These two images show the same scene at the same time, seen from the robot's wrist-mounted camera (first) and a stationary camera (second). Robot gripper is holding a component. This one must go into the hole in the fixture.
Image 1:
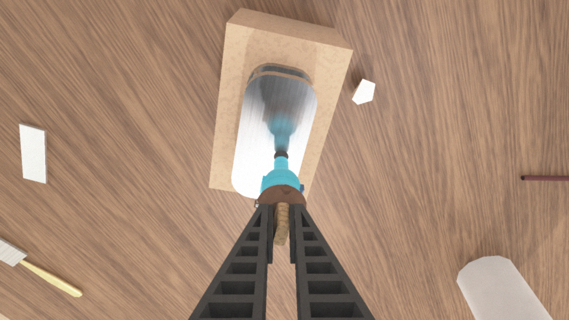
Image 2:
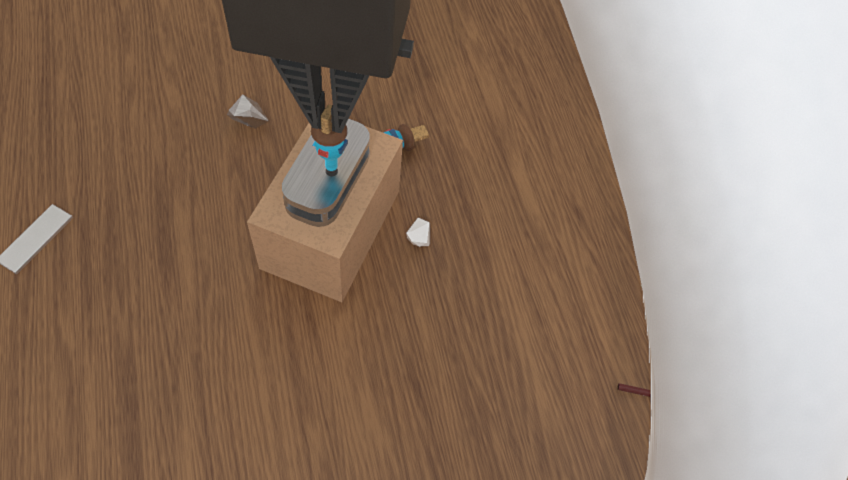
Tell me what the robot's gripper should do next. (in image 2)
It's lined up and straight, so push it straight in.
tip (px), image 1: (281, 162)
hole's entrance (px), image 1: (281, 156)
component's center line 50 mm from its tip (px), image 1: (281, 223)
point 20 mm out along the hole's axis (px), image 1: (281, 176)
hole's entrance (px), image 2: (331, 171)
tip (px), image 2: (331, 166)
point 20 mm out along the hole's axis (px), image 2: (330, 153)
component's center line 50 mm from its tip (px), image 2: (328, 119)
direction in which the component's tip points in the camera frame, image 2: [-0.07, 0.49, 0.87]
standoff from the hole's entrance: 6.1 mm
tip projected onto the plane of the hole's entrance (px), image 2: (331, 171)
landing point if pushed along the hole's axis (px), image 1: (281, 156)
